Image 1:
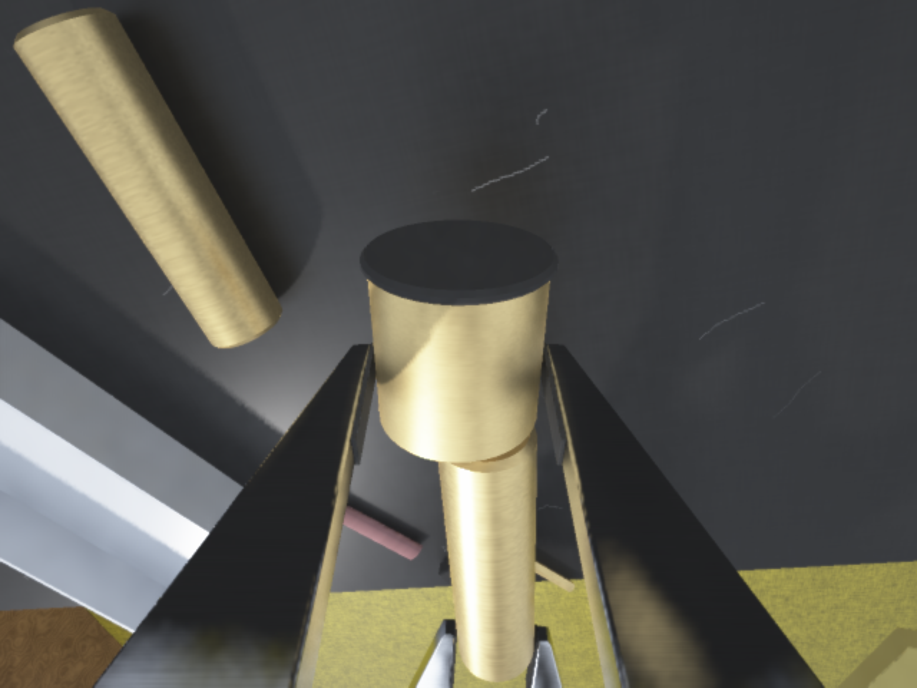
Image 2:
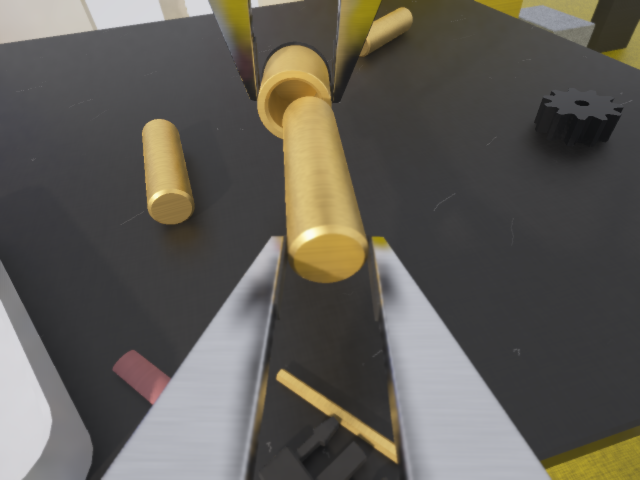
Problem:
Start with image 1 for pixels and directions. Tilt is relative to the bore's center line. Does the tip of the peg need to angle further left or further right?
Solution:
Further right

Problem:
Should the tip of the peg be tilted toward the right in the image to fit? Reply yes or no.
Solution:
yes

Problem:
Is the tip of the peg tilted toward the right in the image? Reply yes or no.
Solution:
no

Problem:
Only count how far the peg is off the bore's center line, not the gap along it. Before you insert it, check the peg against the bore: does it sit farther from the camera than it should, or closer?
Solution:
Farther

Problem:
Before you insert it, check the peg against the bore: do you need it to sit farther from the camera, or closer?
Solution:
Closer

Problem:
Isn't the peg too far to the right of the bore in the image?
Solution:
Yes
